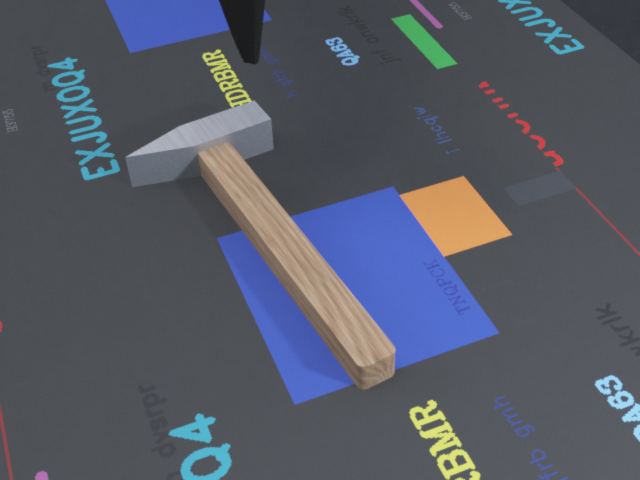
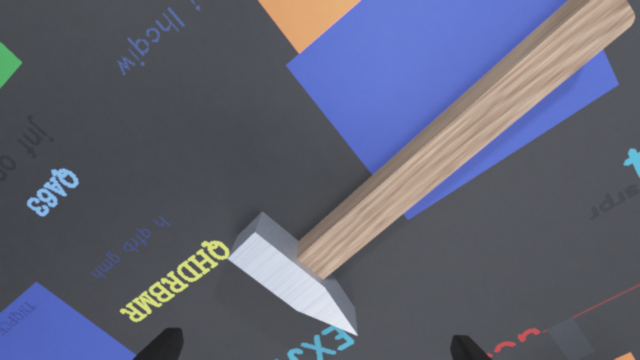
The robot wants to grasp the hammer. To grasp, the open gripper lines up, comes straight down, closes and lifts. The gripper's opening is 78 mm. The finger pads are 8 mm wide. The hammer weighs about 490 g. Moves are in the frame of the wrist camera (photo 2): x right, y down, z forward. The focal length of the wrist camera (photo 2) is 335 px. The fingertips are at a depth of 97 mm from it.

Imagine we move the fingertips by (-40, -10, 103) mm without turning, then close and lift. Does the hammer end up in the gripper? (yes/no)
no

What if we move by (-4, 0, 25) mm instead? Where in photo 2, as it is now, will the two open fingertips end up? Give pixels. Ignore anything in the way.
(201, 303) and (414, 308)

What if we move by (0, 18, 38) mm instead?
(221, 337) and (414, 342)

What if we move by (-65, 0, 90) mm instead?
(133, 260) and (272, 264)
